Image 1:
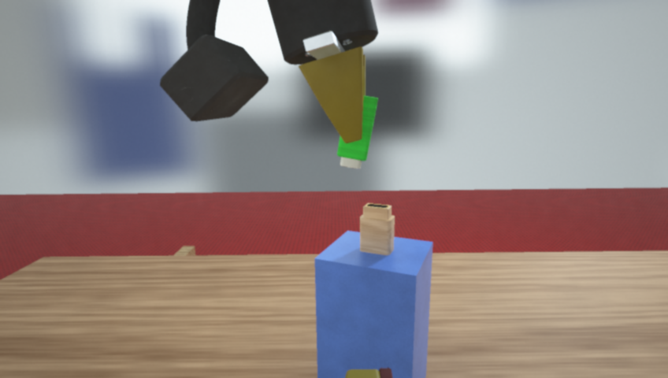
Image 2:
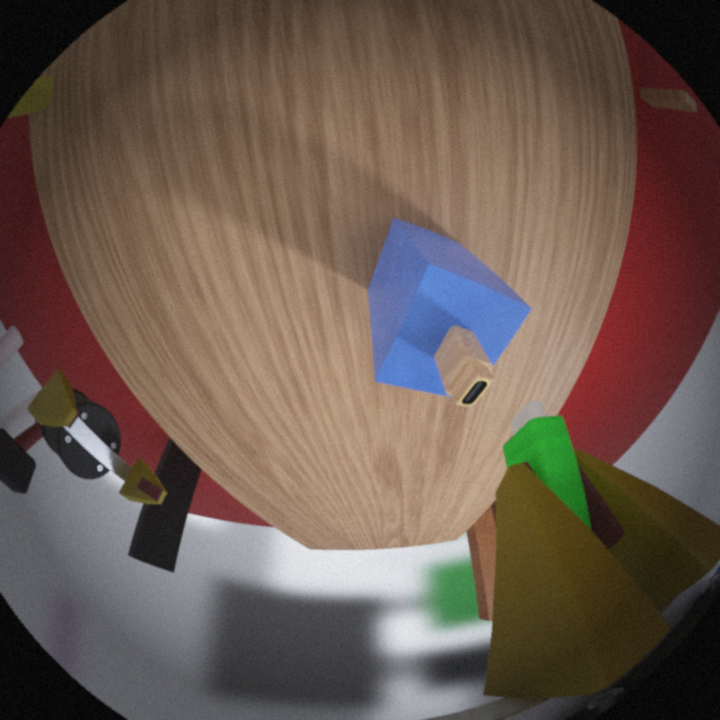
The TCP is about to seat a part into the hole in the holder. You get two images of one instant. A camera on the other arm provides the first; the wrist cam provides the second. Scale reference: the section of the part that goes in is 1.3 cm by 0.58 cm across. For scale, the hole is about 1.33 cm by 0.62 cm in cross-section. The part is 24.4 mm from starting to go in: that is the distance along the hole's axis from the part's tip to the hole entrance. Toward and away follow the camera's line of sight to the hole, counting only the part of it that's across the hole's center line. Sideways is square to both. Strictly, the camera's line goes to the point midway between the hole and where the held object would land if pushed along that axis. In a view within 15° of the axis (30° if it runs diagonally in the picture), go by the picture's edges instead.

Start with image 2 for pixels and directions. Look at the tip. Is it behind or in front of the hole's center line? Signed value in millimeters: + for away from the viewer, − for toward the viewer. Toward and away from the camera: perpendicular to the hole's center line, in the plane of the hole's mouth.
-12.1

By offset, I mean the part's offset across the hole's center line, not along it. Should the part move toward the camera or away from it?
away

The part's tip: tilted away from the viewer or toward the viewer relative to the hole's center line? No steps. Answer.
toward

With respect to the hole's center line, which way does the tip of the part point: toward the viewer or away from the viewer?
toward

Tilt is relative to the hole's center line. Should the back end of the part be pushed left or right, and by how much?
Right, 8°

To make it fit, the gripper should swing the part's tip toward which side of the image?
Left

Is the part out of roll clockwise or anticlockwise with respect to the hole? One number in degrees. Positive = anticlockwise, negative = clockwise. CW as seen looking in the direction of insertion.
17

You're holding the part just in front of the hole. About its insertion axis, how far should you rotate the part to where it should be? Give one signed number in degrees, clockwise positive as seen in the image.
+17°
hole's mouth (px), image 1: (377, 205)
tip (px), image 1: (350, 166)
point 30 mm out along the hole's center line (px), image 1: (378, 158)
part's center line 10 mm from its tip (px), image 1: (353, 151)
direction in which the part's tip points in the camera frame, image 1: [-0.16, 0.95, 0.28]
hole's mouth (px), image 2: (474, 393)
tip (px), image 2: (525, 412)
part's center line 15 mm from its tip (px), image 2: (539, 462)
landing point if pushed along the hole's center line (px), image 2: (495, 357)
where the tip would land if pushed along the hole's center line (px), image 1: (350, 204)
